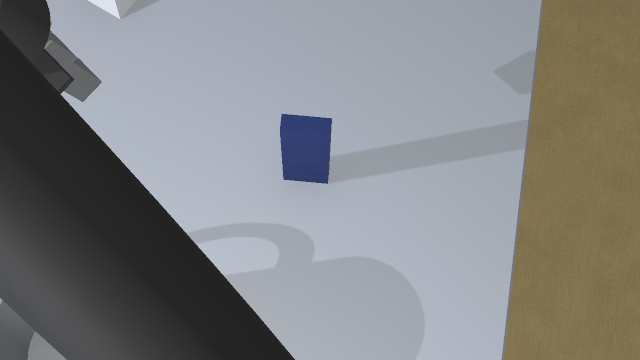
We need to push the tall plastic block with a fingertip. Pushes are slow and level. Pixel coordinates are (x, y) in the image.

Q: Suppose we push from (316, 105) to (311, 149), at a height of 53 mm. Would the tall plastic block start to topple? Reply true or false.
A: true
